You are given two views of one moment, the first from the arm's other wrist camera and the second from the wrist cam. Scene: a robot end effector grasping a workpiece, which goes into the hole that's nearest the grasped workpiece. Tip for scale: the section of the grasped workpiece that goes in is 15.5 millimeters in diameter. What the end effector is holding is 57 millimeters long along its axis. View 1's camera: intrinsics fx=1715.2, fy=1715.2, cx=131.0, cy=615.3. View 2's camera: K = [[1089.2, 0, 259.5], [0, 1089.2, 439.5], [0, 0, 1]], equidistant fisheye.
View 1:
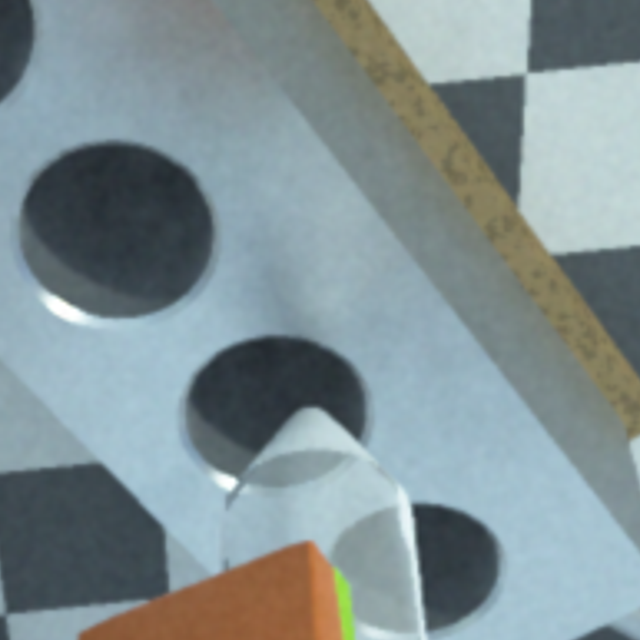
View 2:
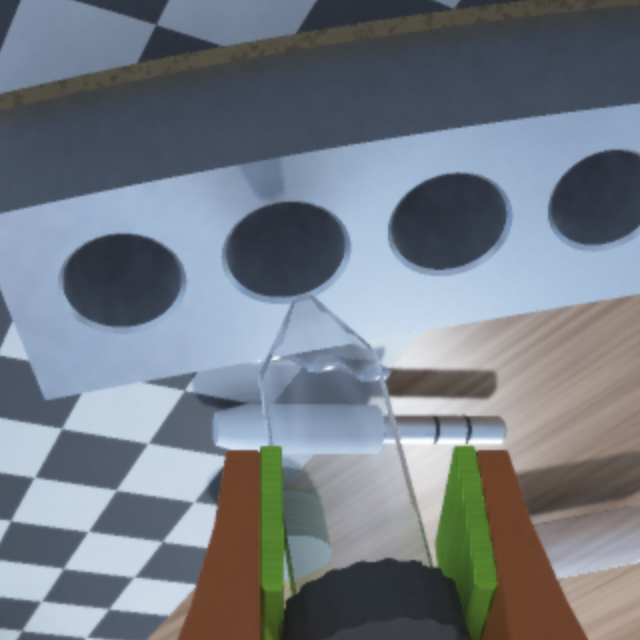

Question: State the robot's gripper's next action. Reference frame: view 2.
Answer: Move the workpiece 1.0 mm left and 4.5 mm towards the camera. Then guide it straight in.
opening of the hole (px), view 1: [275, 419]
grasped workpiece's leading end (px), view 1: [310, 426]
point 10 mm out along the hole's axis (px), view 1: [276, 486]
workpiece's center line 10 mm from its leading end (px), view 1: [313, 497]
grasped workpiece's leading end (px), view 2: [304, 305]
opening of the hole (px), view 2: [286, 254]
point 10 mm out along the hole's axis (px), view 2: [296, 300]
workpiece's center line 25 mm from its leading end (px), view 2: [333, 440]
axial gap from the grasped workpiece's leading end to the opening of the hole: 6.1 mm
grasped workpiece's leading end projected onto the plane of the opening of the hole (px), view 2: [298, 277]
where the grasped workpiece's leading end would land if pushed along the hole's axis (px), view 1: [308, 386]
